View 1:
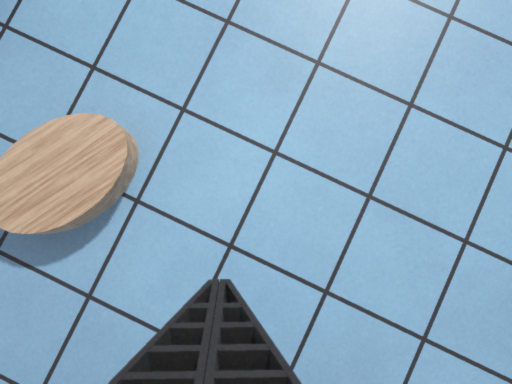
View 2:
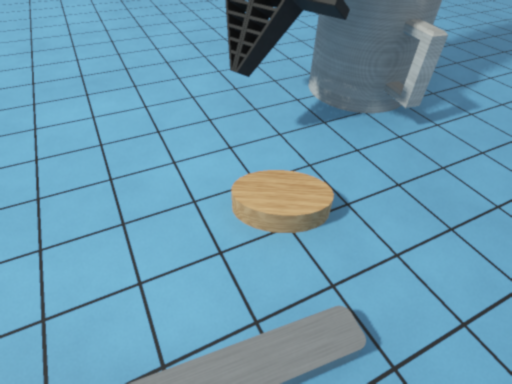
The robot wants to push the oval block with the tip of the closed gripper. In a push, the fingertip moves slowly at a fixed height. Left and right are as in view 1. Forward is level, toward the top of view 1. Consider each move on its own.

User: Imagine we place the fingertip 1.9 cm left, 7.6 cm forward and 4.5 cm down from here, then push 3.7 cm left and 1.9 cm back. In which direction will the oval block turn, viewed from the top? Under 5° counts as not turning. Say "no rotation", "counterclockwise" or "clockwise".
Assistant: counterclockwise

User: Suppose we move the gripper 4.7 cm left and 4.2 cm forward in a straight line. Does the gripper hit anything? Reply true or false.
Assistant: false

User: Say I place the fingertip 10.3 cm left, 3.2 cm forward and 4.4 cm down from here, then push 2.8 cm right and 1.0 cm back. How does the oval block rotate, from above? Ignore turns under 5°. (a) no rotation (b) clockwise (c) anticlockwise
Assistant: c

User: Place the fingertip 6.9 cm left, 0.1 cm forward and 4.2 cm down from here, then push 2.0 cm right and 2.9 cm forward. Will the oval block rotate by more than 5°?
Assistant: Yes

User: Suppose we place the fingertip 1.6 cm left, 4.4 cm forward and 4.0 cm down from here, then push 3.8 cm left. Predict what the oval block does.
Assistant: It slides, and turns counterclockwise by about 10° (seen from above).

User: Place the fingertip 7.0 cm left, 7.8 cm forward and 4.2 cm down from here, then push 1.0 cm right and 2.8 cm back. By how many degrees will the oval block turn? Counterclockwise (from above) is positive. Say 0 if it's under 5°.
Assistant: -27

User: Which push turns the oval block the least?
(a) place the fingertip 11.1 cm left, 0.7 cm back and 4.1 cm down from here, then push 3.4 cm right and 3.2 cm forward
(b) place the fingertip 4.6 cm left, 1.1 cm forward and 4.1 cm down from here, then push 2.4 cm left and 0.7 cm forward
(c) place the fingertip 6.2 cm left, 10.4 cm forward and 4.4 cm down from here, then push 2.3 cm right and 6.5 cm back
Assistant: (a)

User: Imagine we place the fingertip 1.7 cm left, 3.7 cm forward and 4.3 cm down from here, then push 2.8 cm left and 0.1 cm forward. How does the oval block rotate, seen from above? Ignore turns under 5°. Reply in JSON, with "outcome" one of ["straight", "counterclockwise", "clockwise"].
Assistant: {"outcome": "straight"}
